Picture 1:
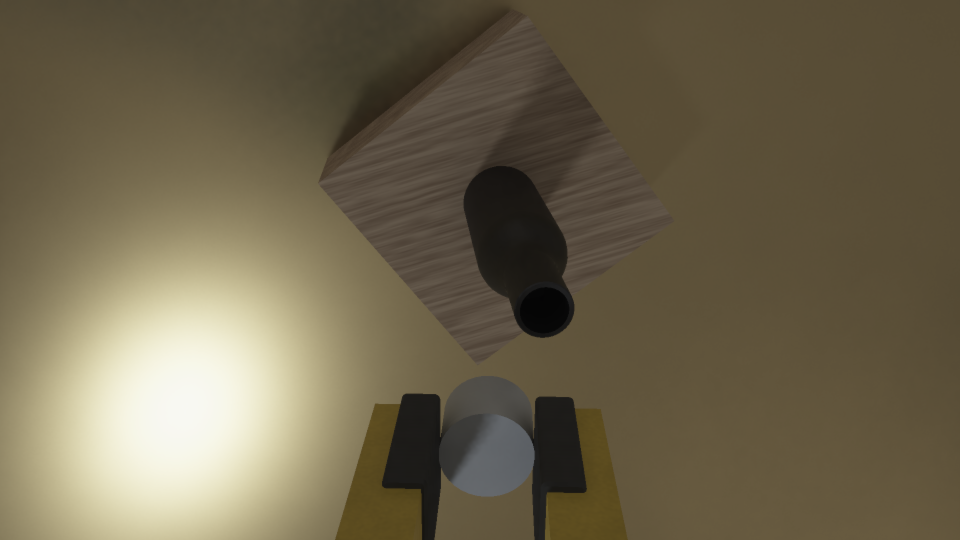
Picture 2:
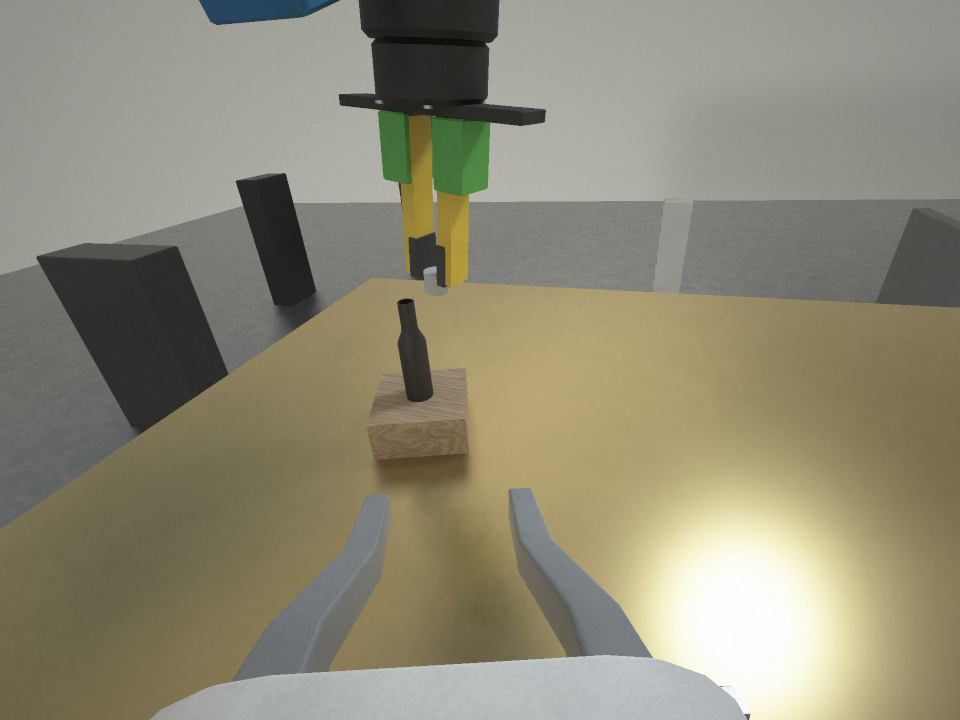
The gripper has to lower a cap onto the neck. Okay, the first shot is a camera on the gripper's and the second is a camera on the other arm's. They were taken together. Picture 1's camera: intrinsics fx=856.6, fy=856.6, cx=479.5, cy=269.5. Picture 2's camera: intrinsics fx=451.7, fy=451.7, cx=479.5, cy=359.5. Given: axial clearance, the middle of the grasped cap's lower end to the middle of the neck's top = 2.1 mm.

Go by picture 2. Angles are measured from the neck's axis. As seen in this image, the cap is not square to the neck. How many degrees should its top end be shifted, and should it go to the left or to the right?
5 degrees, to the left
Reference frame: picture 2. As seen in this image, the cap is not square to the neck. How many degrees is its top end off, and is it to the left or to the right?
5 degrees, to the right
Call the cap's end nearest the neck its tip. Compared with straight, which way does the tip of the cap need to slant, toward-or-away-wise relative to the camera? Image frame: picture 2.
Toward the camera
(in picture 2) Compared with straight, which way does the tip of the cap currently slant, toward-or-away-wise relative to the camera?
Away from the camera
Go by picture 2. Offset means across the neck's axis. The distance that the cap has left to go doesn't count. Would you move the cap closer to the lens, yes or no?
Yes
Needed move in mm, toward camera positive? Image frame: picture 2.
6.6 mm
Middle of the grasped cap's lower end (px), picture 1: x=488, y=414
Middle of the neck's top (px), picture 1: x=544, y=310
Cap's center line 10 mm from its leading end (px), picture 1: x=487, y=442
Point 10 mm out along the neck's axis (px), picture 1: x=553, y=332
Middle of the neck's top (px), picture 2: x=405, y=301
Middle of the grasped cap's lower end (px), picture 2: x=436, y=291
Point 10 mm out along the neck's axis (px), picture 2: x=403, y=287
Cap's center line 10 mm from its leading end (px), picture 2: x=436, y=277
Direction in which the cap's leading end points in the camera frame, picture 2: [-0.03, 0.83, 0.55]
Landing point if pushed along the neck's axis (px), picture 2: x=437, y=294
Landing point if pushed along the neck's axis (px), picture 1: x=487, y=408
